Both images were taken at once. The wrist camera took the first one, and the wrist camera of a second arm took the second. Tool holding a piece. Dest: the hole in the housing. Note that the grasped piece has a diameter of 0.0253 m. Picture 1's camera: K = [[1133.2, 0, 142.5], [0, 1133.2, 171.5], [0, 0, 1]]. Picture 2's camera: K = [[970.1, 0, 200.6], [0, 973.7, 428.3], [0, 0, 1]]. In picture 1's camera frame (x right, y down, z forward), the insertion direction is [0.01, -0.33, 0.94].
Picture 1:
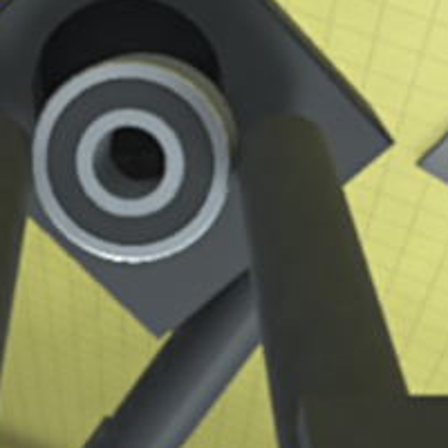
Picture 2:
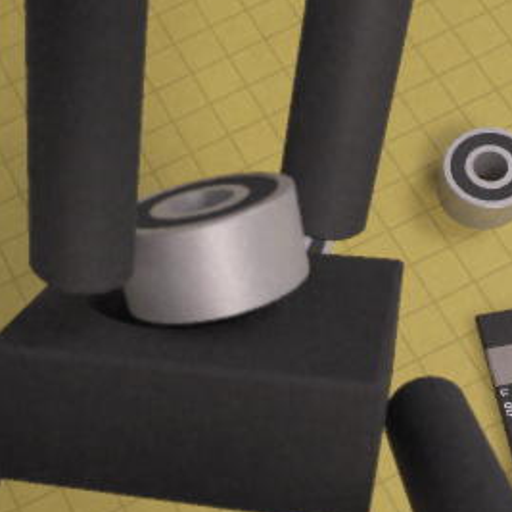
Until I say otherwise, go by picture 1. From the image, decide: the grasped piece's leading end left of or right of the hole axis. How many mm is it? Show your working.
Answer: Leading end at x=144, y=147, hole at x=127, y=91
Gap along the axis ≈ 2.9 mm
Pushed straight in, it lands at x=144, y=141
Its miss has a component of 18.6 px right
Scale that way ≈ 7.35 px/mm
Offset = 18.6 / 7.35 = 2.5 mm
=> right, 2.5 mm
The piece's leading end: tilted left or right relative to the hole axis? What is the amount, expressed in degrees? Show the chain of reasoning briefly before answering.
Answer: Leading end at x=144, y=147
10 mm back along its center line: x=131, y=160
If it were straight, that would be at x=144, y=172
The difference has a component of 12.7 px left
At about 7.91 px/mm, that's 12.7 / 7.91 = 1.6 mm
Its back end leans asin(1.6 / 10) = 9° that way, so its leading end points right
=> right, 9°
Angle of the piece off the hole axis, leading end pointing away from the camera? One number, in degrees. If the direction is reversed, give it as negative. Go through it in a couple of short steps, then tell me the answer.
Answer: Leading end at x=144, y=147
10 mm back along its center line: x=131, y=160
If it were straight, that would be at x=144, y=172
The difference has a component of 11.0 px toward the camera
At about 7.48 px/mm, that's 11.0 / 7.48 = 1.5 mm
Its back end leans asin(1.5 / 10) = 9° that way, so its leading end points away from the camera
=> 9
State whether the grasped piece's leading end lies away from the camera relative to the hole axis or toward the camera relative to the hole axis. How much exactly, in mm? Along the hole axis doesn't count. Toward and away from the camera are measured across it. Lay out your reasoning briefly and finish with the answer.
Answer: Picture 1: leading end at x=144, y=147, hole at x=127, y=91
Picture 2: leading end at x=217, y=285, hole at x=177, y=291
Let g be the gap along the axis, d the offset away from picture 1's camera, and s the offset to the right in picture 1
s ≈ 2.5 mm
In picture 1 it looks 7.4 mm out along the axis: 0.26 g + 0.96 d - 0.03 s = 7.4
In picture 2 it looks 0.8 mm out along the axis: 0.93 g - 0.32 d + 0.18 s = 0.8
Solving: g = 2.8 mm, d = 7.0 mm
=> away, 7.0 mm
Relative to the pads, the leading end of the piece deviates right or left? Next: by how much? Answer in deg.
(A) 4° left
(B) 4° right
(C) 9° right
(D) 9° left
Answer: C
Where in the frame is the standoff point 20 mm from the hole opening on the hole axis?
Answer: x=124, y=136
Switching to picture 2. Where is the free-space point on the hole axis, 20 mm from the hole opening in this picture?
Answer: x=174, y=150
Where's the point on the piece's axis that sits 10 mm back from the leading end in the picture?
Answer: x=202, y=214
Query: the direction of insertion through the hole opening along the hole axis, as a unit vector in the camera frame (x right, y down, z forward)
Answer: [0.00, 0.87, 0.50]
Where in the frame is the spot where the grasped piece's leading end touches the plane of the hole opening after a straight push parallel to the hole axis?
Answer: x=217, y=304
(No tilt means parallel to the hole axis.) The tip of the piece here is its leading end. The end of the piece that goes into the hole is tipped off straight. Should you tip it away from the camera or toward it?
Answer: away
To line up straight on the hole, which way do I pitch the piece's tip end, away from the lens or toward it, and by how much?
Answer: Away from the lens, 3°
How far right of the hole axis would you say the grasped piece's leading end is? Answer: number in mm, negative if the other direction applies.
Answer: 5.7
